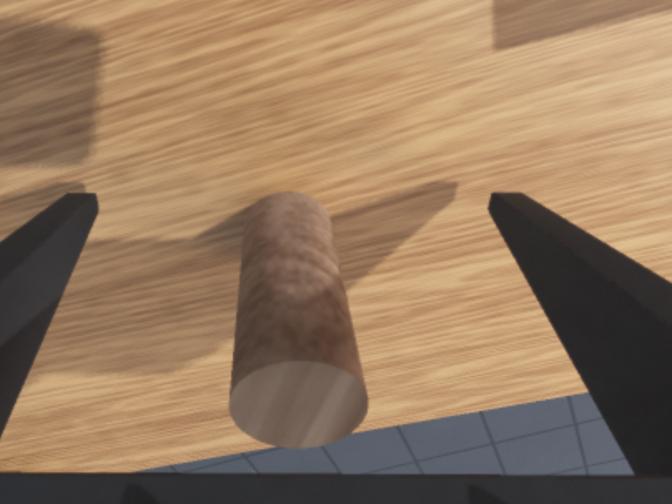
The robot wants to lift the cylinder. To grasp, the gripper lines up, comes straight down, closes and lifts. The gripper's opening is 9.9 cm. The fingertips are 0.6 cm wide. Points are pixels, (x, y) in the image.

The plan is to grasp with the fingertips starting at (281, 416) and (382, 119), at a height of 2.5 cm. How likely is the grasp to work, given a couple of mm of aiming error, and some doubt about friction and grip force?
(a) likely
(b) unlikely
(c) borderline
a
